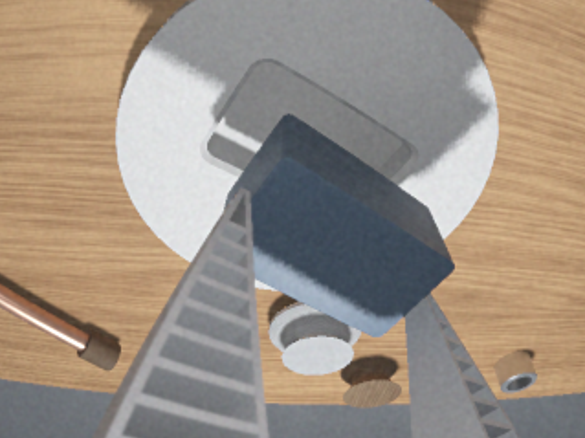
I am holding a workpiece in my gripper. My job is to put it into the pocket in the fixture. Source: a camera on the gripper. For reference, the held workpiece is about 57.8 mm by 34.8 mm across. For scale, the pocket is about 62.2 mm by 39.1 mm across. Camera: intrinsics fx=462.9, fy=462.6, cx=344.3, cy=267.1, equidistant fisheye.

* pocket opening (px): (311, 152)
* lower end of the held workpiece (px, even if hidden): (330, 202)
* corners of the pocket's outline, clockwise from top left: (262, 59), (418, 154), (349, 226), (201, 154)
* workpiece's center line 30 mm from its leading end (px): (338, 260)
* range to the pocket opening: 15.5 cm
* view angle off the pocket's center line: 33 deg
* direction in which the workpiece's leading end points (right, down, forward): [-0.09, -0.62, 0.78]
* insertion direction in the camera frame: [-0.11, -0.73, 0.68]
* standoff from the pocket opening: 16.4 mm
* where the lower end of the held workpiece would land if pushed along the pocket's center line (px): (326, 173)
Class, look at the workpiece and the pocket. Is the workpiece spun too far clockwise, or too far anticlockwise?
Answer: clockwise
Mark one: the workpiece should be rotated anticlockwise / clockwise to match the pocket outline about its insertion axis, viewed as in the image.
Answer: anticlockwise
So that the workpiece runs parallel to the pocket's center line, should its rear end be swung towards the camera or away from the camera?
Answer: away
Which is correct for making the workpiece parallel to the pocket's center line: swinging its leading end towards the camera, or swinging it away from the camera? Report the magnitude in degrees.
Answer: towards, 8 deg
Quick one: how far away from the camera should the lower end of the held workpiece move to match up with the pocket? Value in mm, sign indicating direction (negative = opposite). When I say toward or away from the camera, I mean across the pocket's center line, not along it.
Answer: -9.2
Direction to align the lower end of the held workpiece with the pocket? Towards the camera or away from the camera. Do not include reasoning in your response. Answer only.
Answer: towards
